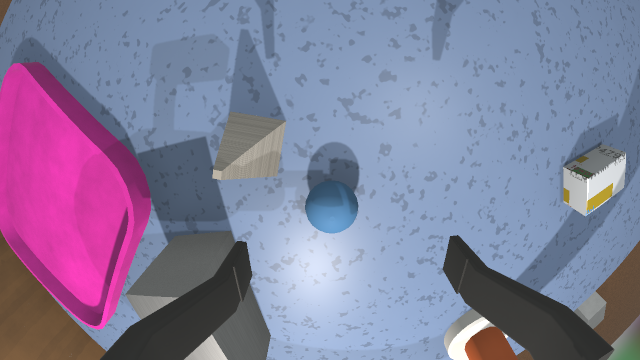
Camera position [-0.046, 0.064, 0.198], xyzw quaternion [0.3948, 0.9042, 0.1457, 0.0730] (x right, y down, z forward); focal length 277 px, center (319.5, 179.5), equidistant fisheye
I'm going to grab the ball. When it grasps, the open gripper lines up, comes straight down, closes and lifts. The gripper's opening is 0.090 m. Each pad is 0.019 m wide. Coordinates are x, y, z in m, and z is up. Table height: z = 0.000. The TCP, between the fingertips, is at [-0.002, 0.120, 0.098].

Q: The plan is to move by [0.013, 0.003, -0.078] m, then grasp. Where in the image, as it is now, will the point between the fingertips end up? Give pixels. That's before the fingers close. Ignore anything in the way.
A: [330, 209]

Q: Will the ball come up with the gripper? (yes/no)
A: yes
